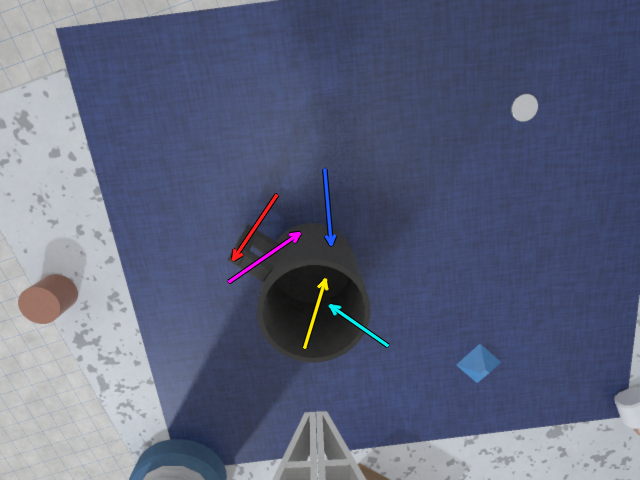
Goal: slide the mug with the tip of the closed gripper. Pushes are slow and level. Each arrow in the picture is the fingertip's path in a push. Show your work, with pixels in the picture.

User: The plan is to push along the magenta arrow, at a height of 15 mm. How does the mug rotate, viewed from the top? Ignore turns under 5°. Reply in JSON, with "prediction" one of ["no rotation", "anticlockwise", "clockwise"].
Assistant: Center of mass: [305, 278]
Path: [229, 281] to [299, 233]
Looking along the push, its line passes 26 mm left of the center of mass.
Pushing on the left turns it clockwise.
Answer: {"prediction": "clockwise"}
